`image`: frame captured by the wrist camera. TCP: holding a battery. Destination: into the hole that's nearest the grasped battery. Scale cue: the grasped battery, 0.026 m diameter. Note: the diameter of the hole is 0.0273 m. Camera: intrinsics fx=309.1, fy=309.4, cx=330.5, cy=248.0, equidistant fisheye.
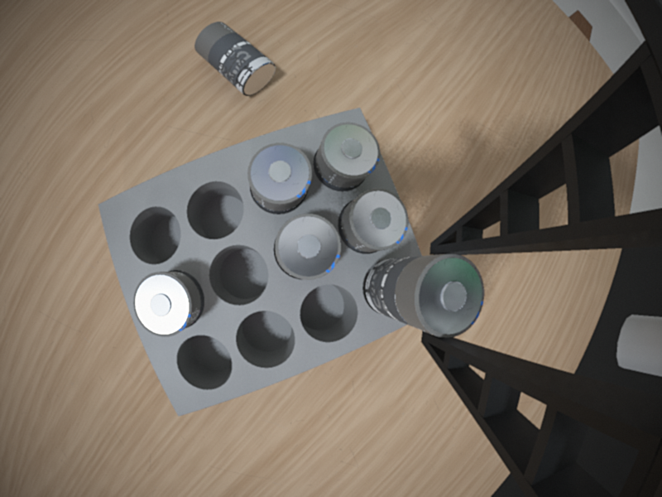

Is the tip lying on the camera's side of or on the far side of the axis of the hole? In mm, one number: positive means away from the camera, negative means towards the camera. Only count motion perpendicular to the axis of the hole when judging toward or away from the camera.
-2
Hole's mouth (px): (389, 287)
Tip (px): (392, 287)
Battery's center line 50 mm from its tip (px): (452, 296)
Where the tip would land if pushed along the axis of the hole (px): (385, 286)
